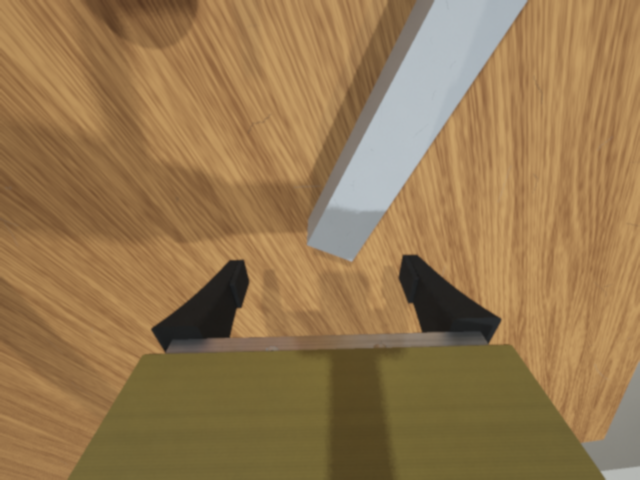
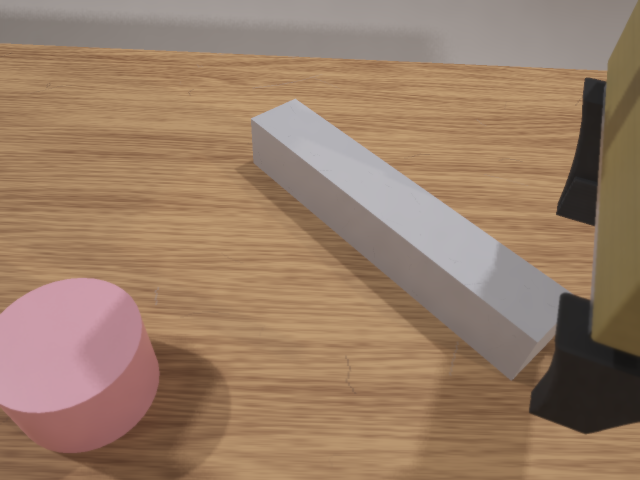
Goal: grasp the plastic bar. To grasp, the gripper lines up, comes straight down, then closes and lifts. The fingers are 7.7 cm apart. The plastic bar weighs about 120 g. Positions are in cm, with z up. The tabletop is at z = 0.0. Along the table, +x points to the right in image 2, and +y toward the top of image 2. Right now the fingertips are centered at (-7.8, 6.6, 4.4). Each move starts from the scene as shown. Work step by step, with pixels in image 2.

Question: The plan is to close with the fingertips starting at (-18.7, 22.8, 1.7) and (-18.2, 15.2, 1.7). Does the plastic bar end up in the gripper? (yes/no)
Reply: Open fingertips: (267, 86) and (267, 177)
Their height above the table: 1.7 cm
Way in: clear.
The fingers overlap it by 1.1 cm from their tips.
They meet a corner or a slope.
That's too steep for friction to hold.
Answer: no

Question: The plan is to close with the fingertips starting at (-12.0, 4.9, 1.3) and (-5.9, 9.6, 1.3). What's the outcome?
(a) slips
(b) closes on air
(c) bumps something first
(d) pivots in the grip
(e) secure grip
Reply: Open fingertips: (429, 389) and (561, 285)
Their height above the table: 1.3 cm
Way in: clear.
The fingers overlap it by 1.5 cm from their tips.
Width at the pads: 2.7 cm
Once gripped, the pads press on it head-on.
Weight: about 120 g
Center of mass: (387, 218), 6.9 cm horizontally from the middle of where it's gripped
The pads can hold that.
Answer: e

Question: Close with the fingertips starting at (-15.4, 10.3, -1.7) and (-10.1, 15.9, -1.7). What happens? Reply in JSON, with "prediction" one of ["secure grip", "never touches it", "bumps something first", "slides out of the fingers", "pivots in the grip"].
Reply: Open fingertips: (324, 306) and (423, 222)
Their height above the table: -1.7 cm
Way in: a finger hits the table at (421, 190).
Answer: {"prediction": "bumps something first"}

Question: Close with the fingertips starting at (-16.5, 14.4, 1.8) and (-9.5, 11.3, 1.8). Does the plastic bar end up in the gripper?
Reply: Open fingertips: (303, 187) and (469, 243)
Their height above the table: 1.8 cm
Way in: a finger hits the plastic bar at (308, 164).
Answer: No
